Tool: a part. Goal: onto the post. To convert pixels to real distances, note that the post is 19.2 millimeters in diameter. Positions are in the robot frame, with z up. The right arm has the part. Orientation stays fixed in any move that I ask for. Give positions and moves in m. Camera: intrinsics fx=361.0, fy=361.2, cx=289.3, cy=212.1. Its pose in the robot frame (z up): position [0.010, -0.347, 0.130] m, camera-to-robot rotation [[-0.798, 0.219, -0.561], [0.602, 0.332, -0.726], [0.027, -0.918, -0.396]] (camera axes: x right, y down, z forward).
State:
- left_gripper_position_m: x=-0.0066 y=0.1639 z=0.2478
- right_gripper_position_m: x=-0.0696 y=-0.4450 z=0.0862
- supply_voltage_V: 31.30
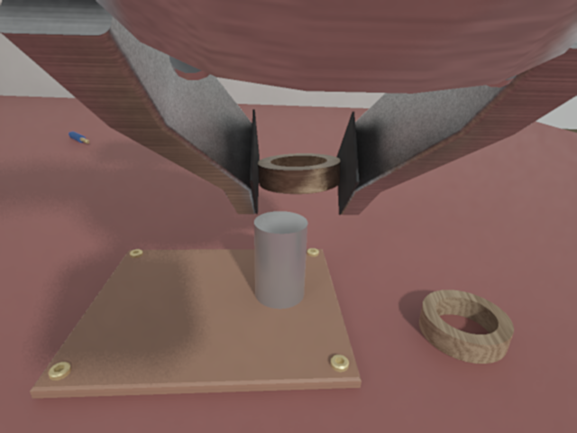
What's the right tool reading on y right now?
-0.4450
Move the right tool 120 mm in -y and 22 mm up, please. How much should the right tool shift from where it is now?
x=0.0000 y=-0.1200 z=0.0220
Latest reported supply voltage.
31.30 V
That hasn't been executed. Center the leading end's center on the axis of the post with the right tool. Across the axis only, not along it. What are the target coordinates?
x=-0.0605 y=-0.4434 z=0.0862
